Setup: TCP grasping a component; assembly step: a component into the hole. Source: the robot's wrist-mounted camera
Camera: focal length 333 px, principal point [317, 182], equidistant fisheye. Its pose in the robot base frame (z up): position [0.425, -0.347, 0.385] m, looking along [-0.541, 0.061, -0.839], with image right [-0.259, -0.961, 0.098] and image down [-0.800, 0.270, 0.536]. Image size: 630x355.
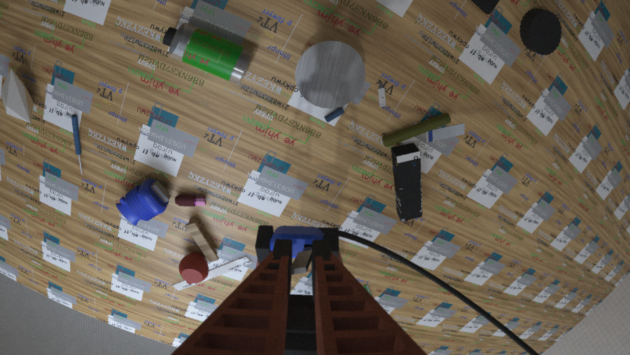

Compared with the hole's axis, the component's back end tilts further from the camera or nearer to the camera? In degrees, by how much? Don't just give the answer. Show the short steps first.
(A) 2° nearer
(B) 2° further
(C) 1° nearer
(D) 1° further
Leading end at [308, 249]
30 mm back along its center line: [297, 271]
If it were straight, that would be at [305, 274]
The difference has a component of 1.9 px nearer to the camera
At about 1.96 px/mm, that's 1.9 / 1.96 = 1.0 mm
Its back end leans asin(1.0 / 30) = 2° that way, so its leading end points further from the camera
Final answer: A
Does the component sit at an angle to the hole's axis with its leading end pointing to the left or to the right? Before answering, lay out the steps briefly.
Leading end at [308, 249]
30 mm back along its center line: [297, 271]
If it were straight, that would be at [305, 274]
The difference has a component of 8.1 px to the left
At about 2.22 px/mm, that's 8.1 / 2.22 = 3.6 mm
Its back end leans asin(3.6 / 30) = 7° that way, so its leading end points to the right
Final answer: Right
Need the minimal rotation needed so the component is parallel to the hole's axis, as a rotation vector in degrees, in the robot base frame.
[5, -4, -2]
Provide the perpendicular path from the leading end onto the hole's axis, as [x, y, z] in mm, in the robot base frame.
[0.0, 0.0, 0.0]
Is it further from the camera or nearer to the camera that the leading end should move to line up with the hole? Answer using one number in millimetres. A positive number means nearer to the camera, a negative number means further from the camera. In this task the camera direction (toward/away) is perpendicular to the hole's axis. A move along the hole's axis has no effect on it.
0.0
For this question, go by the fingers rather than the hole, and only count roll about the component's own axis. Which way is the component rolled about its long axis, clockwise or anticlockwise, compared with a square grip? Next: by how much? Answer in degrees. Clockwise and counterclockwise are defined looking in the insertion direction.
Unclear from this view: probably between 2° anticlockwise and 35° anticlockwise. A closer look or another angle would help.
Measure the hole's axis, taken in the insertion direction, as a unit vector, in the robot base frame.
[-0.38, 0.00, -0.92]
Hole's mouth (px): [308, 246]
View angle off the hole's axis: 22°
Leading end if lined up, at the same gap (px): [308, 249]
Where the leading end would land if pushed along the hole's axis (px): [308, 246]
